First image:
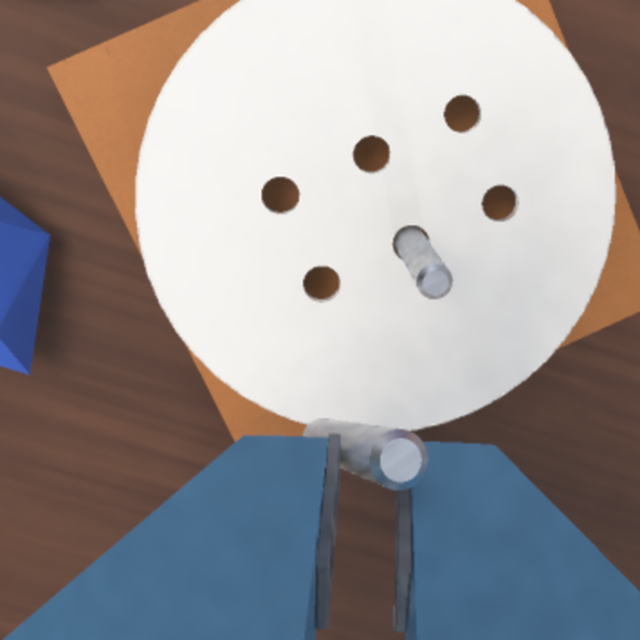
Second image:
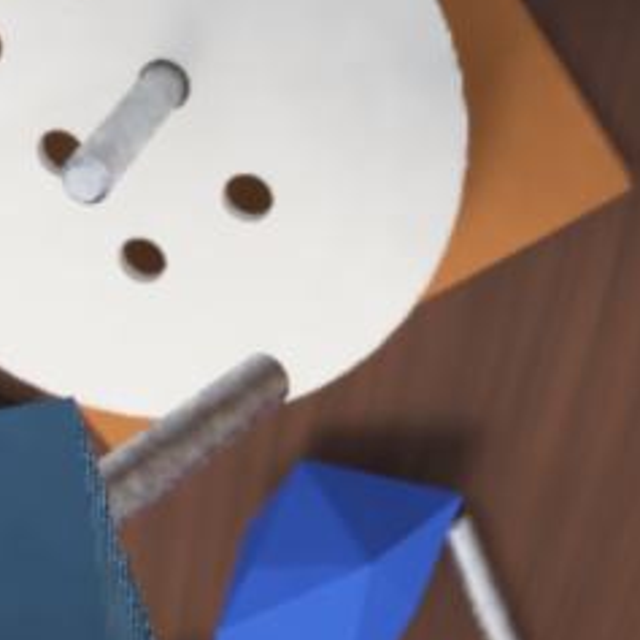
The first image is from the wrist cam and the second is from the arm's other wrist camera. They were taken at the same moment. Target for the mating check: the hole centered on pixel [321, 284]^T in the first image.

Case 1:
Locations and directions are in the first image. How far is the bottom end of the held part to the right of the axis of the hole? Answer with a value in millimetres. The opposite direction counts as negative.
-2.0
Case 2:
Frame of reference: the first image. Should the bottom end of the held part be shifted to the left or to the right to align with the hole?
right
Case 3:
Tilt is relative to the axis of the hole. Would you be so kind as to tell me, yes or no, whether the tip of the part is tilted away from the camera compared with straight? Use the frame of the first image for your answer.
Yes
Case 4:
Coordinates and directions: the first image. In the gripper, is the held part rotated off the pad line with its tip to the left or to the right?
left
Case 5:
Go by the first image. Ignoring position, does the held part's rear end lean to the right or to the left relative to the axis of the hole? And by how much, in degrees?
right, 9 degrees
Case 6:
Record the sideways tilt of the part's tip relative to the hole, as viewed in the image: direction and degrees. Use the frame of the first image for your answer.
Left, 9°
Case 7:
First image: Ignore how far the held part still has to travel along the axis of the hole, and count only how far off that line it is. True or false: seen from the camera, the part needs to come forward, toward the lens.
True
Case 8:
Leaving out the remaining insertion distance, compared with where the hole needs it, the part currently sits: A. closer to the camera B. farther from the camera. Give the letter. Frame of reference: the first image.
B
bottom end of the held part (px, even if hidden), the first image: [321, 438]
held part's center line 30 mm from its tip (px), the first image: [378, 454]
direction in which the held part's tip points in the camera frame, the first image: [-0.22, 0.18, 0.96]
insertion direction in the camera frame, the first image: [-0.11, -0.16, 0.98]
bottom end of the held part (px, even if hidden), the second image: [271, 375]
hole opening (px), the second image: [247, 198]
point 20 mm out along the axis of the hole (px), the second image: [192, 297]
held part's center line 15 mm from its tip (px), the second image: [146, 466]
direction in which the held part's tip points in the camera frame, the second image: [0.63, -0.30, 0.71]
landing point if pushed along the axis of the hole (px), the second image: [342, 198]
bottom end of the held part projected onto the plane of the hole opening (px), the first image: [314, 349]
